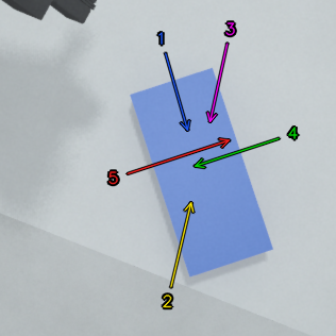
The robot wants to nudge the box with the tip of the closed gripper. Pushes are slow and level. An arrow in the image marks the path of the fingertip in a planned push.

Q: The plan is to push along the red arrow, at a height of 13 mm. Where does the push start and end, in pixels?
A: From [127, 173] to [228, 140]

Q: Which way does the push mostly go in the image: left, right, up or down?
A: right

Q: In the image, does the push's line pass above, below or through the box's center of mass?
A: Above it

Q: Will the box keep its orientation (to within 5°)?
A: No
